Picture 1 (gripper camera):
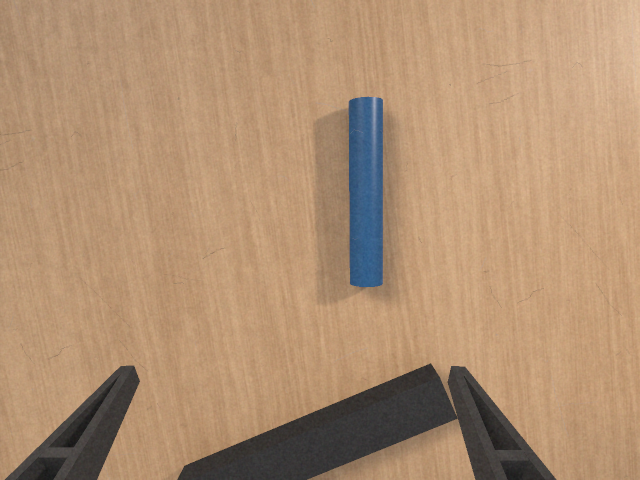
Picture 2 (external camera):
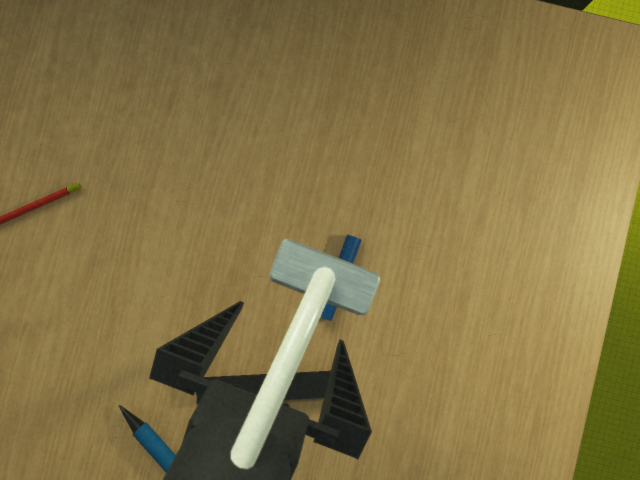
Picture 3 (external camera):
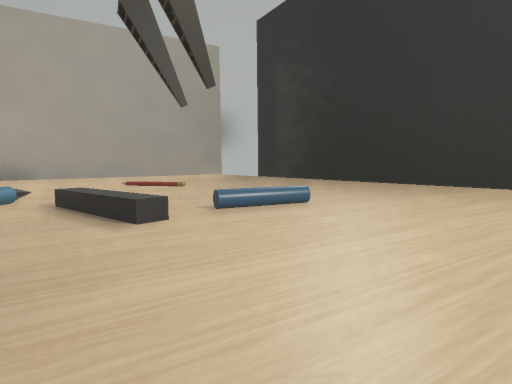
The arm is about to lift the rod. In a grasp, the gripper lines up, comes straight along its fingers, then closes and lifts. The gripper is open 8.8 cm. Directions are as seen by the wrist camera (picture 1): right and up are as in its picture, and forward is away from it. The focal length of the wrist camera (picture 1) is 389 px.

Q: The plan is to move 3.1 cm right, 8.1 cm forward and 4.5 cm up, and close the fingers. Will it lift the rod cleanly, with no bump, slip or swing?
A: Yes

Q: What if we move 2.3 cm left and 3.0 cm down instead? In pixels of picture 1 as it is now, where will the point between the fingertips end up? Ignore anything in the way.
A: [209, 479]

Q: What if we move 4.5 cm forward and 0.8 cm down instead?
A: [300, 356]
